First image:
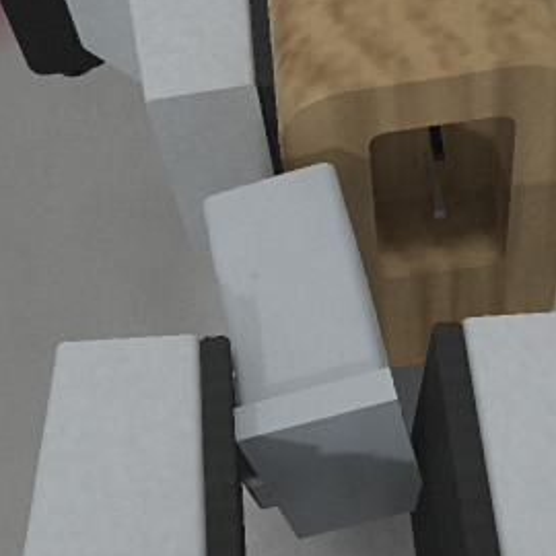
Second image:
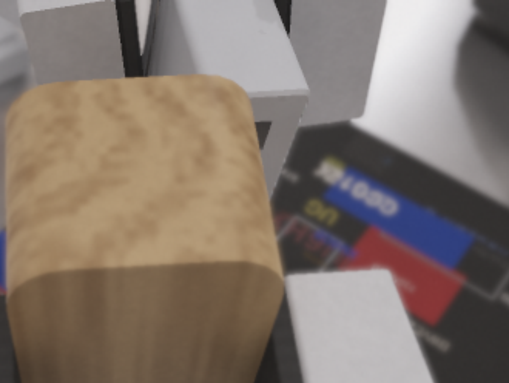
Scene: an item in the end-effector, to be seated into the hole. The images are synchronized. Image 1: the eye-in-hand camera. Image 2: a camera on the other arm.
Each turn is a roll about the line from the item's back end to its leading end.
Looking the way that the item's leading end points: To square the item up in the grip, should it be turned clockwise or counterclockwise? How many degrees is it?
clockwise, 12°
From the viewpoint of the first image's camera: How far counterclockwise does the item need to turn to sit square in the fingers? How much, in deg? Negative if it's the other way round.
-12
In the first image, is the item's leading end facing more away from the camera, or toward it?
away
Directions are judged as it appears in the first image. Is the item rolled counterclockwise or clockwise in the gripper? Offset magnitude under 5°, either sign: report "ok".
counterclockwise
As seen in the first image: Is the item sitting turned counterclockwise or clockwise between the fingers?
counterclockwise
